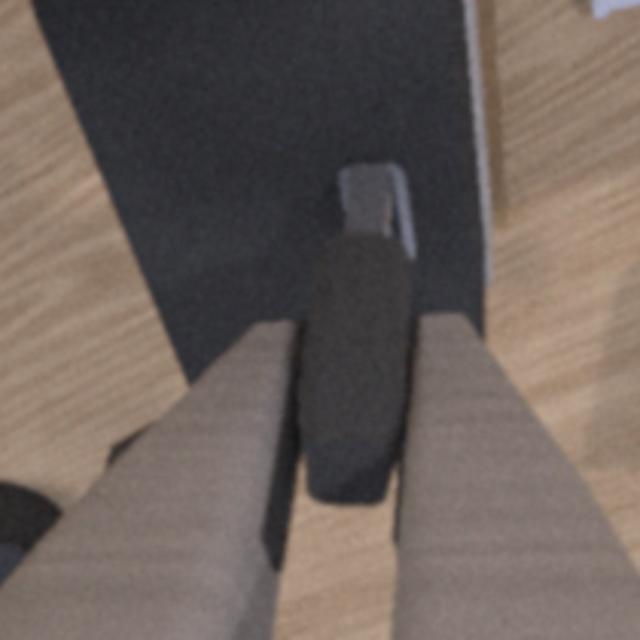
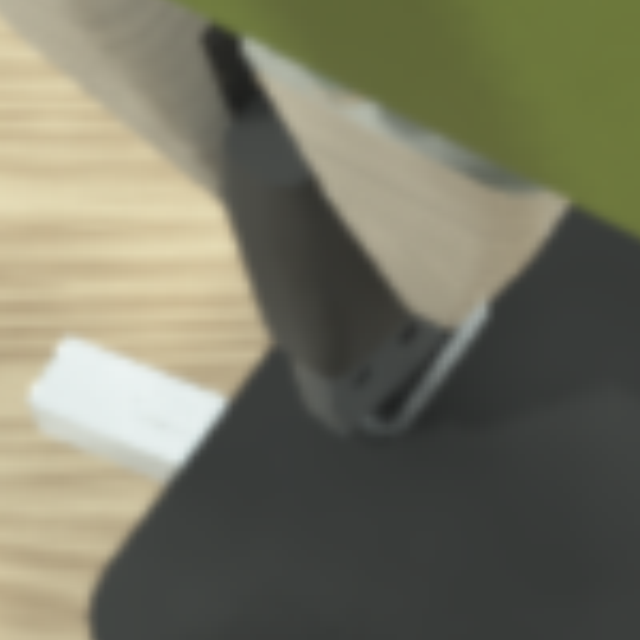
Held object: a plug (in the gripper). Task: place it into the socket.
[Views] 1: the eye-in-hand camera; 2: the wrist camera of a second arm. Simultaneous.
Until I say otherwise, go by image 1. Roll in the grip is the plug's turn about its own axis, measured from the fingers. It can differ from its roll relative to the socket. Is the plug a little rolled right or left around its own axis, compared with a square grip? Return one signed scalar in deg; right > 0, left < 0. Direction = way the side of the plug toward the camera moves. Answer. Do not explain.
9
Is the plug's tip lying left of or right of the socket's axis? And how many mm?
left, 0.9 mm
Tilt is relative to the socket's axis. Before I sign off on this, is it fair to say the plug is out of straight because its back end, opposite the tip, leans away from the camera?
Yes
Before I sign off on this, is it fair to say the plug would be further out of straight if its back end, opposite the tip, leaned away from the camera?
Yes
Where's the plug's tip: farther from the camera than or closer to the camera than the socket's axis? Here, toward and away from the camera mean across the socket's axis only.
closer
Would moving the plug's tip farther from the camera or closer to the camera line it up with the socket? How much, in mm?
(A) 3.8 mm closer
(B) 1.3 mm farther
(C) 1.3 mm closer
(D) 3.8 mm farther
D
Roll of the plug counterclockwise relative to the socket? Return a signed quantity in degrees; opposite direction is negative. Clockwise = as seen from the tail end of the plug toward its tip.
-9
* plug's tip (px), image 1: (371,205)
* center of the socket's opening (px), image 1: (378,216)
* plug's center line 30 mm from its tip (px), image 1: (352,411)
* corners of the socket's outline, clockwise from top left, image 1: (347,174), (393,171), (406,255), (364,257)
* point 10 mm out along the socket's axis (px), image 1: (371,272)
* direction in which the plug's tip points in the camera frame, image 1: [0.03, -0.76, 0.64]
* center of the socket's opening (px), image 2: (407,353)
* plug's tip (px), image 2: (375,374)
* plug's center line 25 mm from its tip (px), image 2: (329,211)
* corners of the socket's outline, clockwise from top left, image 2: (423,281), (475,308), (390,427), (338,398)
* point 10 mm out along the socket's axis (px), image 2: (389,297)
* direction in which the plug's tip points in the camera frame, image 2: [0.13, 0.61, 0.78]
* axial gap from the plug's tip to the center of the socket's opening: 2.9 mm
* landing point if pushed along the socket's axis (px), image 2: (380,389)
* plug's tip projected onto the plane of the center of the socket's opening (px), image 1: (373,190)
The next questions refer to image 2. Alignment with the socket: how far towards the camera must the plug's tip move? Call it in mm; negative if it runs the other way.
-2.5
